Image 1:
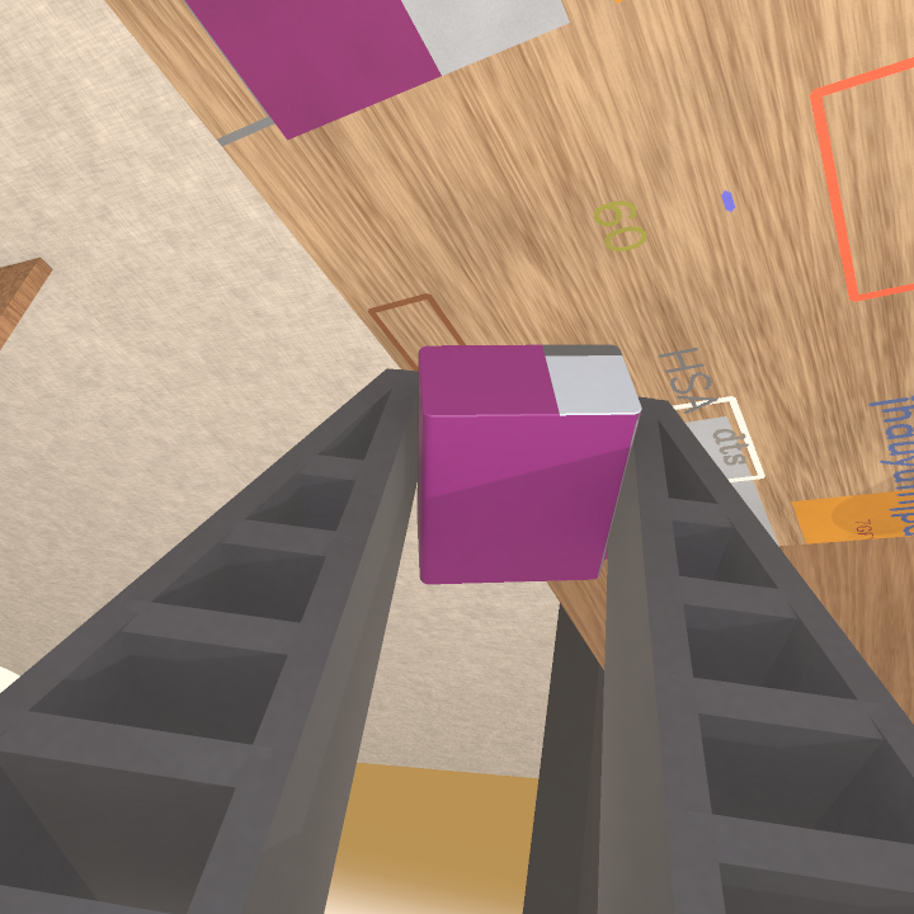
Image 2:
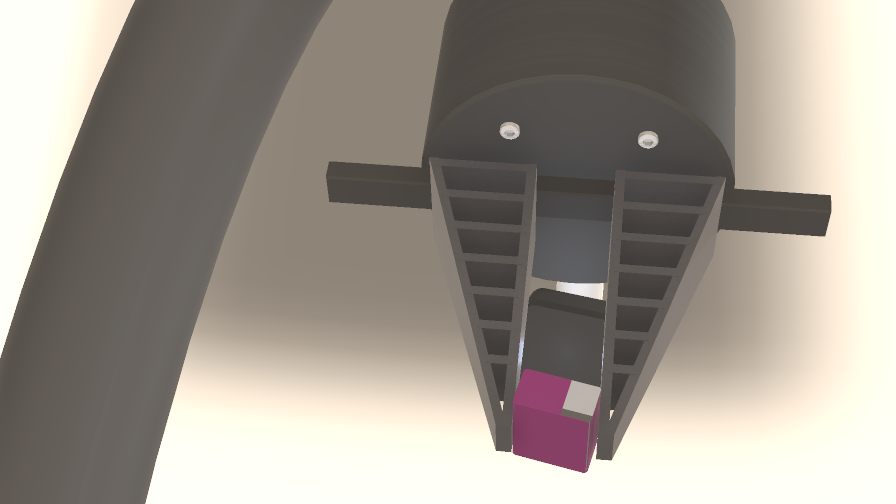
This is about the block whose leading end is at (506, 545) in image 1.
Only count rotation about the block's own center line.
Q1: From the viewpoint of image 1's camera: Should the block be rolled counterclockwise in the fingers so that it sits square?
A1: No
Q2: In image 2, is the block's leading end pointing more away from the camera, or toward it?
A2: Toward
